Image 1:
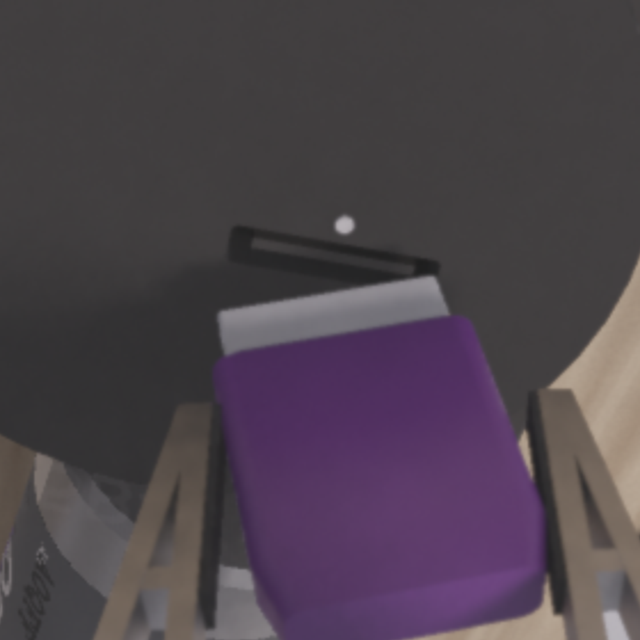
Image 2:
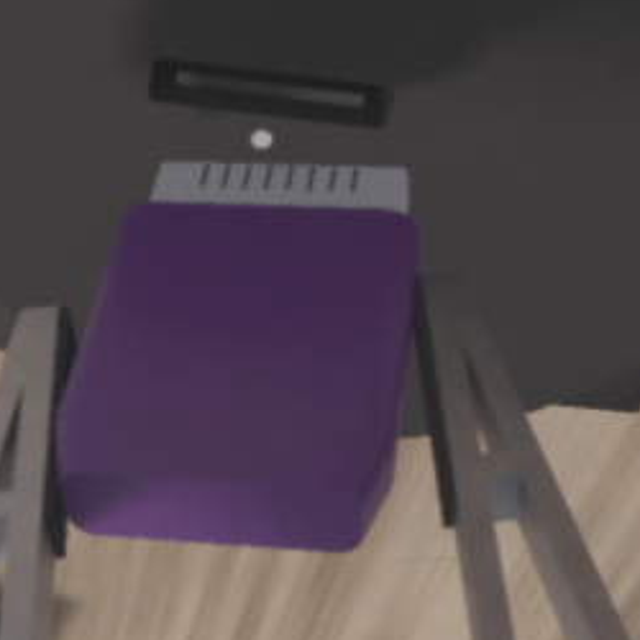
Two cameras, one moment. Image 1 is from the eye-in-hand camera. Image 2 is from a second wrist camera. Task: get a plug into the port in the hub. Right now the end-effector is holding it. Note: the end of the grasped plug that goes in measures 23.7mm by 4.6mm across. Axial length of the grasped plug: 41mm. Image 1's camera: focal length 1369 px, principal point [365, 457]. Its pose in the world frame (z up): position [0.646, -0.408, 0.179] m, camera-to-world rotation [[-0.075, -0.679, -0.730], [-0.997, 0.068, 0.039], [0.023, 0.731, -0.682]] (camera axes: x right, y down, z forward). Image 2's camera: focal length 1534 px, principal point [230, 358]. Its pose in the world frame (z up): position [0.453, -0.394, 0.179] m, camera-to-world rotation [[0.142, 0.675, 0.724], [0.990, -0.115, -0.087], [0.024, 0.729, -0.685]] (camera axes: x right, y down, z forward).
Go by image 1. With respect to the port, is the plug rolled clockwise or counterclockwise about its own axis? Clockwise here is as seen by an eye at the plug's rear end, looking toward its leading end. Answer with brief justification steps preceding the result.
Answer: Across its leading end, its midline runs from [219, 326] to [435, 290]
Matched to the port, that would run from [220, 303] to [430, 312]
So it's rolled about 16° counterclockwise
So: Counterclockwise
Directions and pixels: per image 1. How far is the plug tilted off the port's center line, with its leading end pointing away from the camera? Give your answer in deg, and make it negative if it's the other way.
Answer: -2
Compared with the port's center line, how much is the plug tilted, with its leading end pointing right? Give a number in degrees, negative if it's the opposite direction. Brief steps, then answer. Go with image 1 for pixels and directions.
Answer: Leading end at [328, 308]
30 mm back along its center line: [389, 520]
If it were straight, that would be at [329, 520]
The difference has a component of 60.3 px right
At about 10.72 px/mm, that's 60.3 / 10.72 = 5.6 mm
Its rear end leans asin(5.6 / 30) = 11° that way, so its leading end points left
So: -11
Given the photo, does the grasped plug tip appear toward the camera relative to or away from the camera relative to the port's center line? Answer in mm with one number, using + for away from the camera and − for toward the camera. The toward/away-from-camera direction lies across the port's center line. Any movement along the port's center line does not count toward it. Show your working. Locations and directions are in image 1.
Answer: Image 1: leading end at [328, 308], port at [333, 261]
Image 2: leading end at [284, 182], port at [271, 94]
Let g be the gap along the axis, d the offset away from image 1's camera, and s the offset to the right in image 1
s ≈ -0.7 mm
In image 1 it looks 5.0 mm out along the axis: 0.63 g + 0.78 d = 5.0
In image 2 it looks 8.4 mm out along the axis: 0.6 g - 0.8 d - 0.02 s = 8.4
Solving: g = 10.8 mm, d = -2.3 mm
So: -2.3
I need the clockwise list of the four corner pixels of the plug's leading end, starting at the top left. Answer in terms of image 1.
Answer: [217, 310], [435, 274], [434, 306], [221, 342]
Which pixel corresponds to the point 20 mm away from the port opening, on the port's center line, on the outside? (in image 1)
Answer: [335, 382]
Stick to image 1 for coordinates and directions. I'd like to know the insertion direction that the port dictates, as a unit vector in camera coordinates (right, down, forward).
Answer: [-0.02, -0.73, 0.68]
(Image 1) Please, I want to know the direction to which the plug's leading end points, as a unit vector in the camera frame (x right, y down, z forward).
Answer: [-0.21, -0.73, 0.65]
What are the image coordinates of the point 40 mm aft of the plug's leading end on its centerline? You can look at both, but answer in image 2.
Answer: [211, 505]
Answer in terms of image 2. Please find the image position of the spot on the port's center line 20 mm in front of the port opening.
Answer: [281, 229]
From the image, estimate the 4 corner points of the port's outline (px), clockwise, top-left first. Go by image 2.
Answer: [153, 56], [397, 87], [384, 130], [146, 100]
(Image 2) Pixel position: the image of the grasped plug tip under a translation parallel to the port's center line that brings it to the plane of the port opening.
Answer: [279, 112]
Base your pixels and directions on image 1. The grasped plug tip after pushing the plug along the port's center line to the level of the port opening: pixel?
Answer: [327, 245]
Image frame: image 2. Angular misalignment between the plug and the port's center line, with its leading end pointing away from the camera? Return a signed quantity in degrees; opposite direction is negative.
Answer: +2
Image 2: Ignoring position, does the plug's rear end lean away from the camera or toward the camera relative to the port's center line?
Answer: Toward
